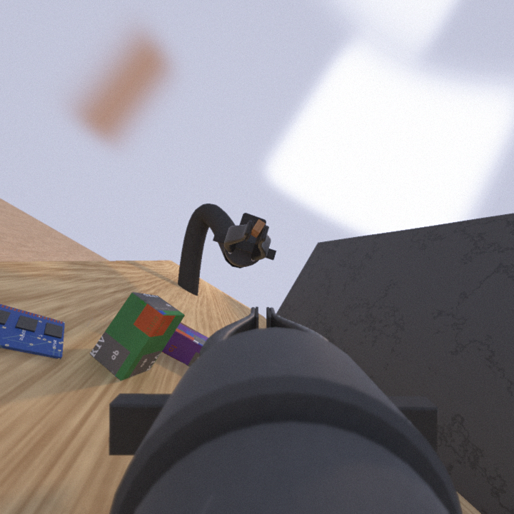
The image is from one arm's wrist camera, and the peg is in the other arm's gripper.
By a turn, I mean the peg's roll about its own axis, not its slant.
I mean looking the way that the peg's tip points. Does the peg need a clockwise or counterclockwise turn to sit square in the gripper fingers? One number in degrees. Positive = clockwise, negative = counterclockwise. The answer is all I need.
+15
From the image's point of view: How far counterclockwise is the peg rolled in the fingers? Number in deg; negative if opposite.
-15
